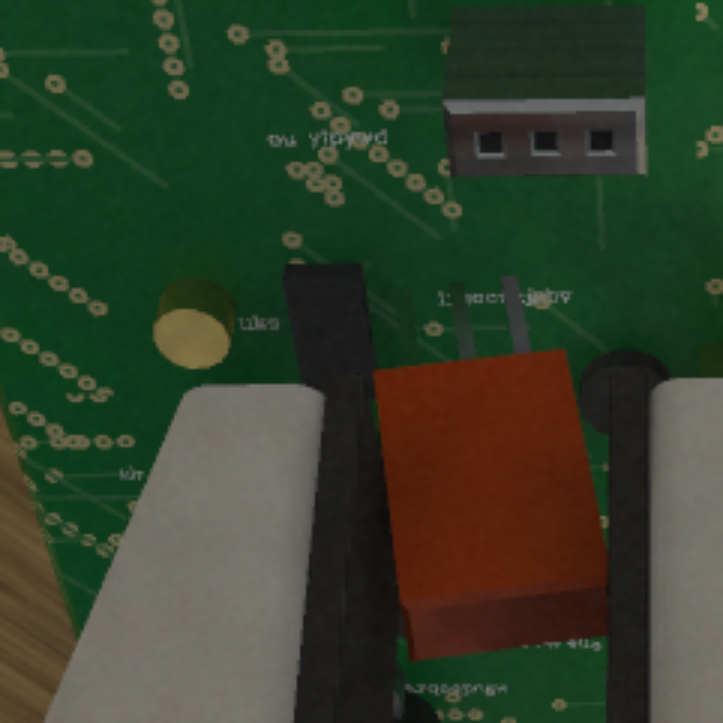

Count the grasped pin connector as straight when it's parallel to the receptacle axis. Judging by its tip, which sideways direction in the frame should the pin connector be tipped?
Right

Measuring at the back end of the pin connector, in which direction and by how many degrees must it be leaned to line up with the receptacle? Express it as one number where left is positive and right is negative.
+9°

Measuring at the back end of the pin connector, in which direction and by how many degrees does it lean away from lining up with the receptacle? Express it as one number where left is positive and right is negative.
-9°

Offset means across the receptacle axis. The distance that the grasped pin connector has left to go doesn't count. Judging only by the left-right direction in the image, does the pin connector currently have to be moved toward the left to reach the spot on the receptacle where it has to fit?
No

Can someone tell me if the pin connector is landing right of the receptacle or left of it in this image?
It's landing left of it.

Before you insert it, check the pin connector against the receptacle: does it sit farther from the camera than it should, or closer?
Farther

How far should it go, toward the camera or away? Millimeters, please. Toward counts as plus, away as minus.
+7 mm
